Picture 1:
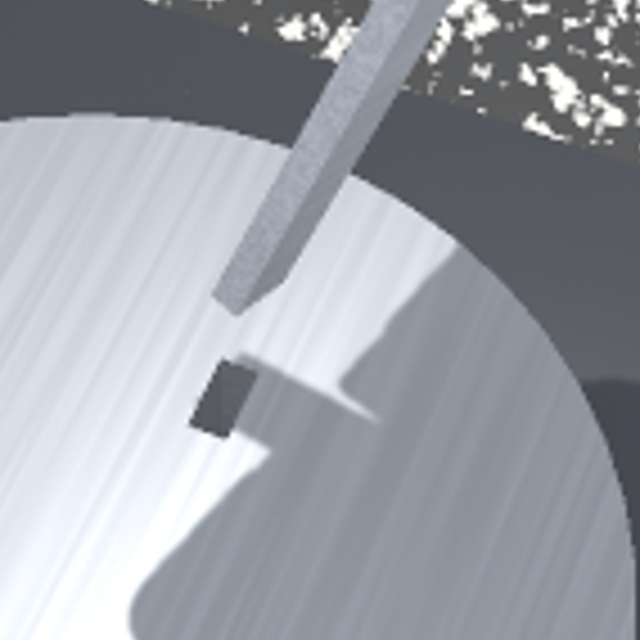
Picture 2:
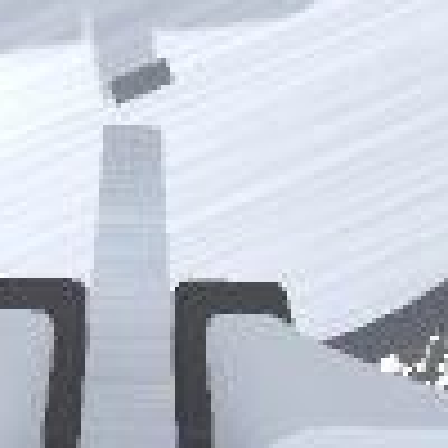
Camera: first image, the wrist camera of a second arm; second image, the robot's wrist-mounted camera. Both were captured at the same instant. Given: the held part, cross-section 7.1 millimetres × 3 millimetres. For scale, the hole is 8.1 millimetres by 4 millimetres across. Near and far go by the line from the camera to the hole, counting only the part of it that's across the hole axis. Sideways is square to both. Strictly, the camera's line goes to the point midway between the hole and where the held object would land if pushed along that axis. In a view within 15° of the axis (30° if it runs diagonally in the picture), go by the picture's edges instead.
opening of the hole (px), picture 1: (223, 398)
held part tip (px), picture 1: (246, 290)
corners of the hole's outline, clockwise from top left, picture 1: (221, 358), (259, 372), (226, 440), (187, 425)
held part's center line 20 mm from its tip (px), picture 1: (334, 138)
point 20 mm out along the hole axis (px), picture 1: (226, 273)
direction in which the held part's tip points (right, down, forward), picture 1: [-0.35, 0.46, 0.81]
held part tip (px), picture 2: (132, 137)
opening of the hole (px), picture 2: (141, 81)
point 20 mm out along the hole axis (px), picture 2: (188, 157)
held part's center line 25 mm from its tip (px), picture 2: (131, 211)
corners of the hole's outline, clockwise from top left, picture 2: (108, 80), (166, 57), (173, 82), (117, 105)
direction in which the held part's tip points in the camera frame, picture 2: [0.00, -0.29, 0.96]
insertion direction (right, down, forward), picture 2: [-0.28, -0.46, 0.84]
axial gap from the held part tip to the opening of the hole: 11.5 mm
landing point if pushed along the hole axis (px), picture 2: (108, 94)
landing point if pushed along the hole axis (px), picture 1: (244, 360)

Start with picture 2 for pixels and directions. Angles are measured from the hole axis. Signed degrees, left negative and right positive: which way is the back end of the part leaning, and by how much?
-9°

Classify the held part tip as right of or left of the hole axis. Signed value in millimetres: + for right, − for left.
-4.6

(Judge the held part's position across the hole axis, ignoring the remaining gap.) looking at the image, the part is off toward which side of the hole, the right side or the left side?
the left side

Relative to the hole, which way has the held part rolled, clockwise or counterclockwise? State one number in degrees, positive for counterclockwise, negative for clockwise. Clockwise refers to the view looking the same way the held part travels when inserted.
-19

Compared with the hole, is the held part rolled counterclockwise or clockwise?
clockwise

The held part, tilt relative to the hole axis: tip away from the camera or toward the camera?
away

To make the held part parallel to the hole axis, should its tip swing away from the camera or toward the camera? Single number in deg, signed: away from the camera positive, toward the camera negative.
-18
